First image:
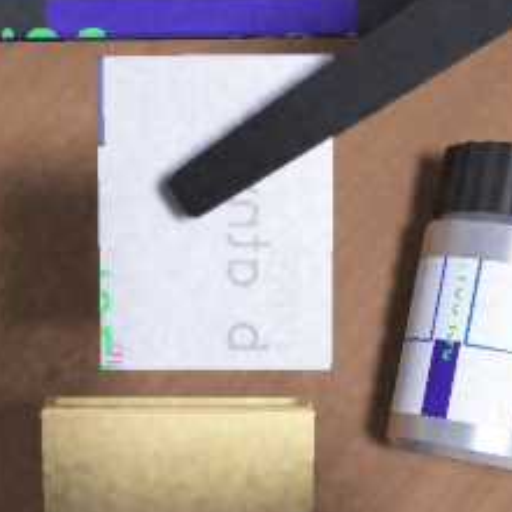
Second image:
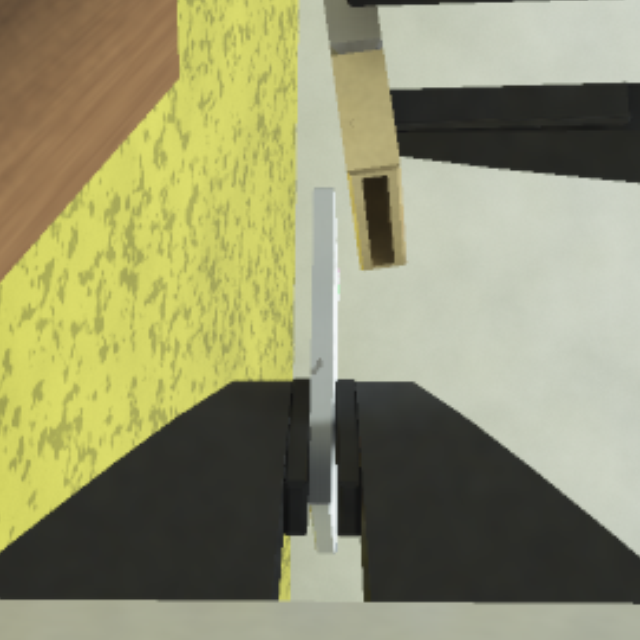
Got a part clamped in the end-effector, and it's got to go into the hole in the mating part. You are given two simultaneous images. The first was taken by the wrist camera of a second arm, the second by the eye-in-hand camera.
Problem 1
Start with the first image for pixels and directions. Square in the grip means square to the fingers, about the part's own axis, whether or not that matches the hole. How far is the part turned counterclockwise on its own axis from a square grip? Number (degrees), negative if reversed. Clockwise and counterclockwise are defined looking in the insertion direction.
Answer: +1.7

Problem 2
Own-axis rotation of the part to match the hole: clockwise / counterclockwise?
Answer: Counterclockwise

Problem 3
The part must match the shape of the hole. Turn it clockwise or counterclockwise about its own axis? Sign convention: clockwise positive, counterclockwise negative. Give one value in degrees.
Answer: -2.7

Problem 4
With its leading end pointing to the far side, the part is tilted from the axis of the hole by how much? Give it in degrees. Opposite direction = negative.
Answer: -7.4

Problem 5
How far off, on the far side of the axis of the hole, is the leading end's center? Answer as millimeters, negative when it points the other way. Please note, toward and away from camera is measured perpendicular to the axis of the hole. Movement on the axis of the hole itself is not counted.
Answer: +6

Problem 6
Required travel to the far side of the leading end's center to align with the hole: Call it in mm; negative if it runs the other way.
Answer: -6

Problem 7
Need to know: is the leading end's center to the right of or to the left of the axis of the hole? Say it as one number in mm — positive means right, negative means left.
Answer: +4

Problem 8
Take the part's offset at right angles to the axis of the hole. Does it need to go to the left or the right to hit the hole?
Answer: left

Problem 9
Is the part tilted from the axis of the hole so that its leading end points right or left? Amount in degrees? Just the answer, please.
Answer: Right, 0.4°

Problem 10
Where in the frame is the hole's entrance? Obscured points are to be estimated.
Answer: [178, 401]

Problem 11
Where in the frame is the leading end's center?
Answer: [216, 369]

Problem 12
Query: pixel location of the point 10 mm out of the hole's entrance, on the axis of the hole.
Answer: [177, 304]

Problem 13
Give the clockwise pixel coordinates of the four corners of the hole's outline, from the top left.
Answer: [58, 398], [297, 397], [299, 404], [56, 405]

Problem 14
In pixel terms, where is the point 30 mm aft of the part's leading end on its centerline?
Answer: [215, 76]

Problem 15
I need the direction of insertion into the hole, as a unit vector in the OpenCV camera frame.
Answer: [0.00, 0.95, 0.31]

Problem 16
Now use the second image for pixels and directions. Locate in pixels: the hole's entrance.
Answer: [379, 223]

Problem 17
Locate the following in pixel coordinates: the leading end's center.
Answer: [326, 232]

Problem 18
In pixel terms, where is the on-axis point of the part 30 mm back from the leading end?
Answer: [323, 511]

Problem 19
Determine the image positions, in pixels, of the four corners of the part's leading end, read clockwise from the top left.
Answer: [313, 186], [334, 186], [338, 272], [320, 272]

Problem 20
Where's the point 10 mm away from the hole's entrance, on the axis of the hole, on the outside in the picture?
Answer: [391, 308]

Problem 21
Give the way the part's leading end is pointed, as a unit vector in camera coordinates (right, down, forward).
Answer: [0.00, -0.93, 0.37]

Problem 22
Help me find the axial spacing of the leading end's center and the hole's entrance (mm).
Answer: 2 mm

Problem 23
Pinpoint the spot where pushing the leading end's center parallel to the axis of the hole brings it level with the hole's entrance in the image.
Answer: [324, 216]

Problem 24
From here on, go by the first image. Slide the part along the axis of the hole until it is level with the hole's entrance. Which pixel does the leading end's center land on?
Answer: [216, 386]

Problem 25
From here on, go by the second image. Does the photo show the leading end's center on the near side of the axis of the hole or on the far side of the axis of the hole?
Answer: Near side
